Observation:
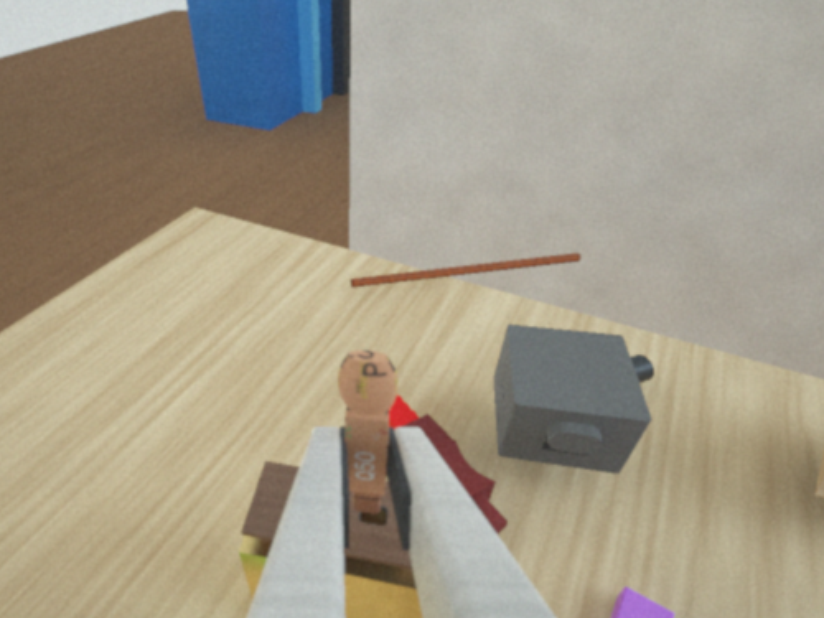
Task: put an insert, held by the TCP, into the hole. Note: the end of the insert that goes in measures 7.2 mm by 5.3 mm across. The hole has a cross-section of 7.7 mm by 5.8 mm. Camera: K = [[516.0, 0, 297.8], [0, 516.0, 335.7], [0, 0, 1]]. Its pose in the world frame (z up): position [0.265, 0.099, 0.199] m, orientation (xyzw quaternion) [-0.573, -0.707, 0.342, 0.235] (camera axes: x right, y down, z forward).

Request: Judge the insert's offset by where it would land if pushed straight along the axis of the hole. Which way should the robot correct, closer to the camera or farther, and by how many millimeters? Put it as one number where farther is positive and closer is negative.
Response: +2.8 mm
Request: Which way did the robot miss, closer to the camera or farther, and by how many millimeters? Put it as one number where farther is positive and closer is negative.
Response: -2.8 mm
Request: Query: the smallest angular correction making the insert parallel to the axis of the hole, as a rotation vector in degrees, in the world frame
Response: [-1, 0, 0]
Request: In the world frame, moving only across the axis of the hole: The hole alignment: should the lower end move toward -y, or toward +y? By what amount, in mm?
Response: +y, 1.8 mm
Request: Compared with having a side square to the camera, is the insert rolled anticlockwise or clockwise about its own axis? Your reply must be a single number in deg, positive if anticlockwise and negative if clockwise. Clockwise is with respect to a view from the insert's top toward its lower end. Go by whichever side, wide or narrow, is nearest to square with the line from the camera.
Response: -5
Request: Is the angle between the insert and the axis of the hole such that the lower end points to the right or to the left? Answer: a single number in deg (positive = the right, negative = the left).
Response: 1
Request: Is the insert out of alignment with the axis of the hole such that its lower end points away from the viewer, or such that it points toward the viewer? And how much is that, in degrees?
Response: 0°
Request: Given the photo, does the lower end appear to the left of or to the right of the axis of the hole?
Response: Left
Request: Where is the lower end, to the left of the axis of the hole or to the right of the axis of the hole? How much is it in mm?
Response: Left, 2.0 mm
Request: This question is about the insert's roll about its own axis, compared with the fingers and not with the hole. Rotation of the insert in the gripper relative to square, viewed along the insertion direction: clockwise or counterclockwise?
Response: Clockwise
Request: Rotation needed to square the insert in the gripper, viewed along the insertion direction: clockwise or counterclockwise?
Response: Counterclockwise
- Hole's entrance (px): [373, 514]
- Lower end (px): [366, 504]
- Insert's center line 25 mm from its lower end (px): [367, 448]
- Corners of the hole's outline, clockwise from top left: [361, 503], [387, 507], [385, 525], [358, 520]
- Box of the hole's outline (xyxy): [358, 503, 387, 525]
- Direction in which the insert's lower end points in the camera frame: [0.08, 0.75, 0.66]
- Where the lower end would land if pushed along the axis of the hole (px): [365, 522]
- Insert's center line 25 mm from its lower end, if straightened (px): [369, 448]
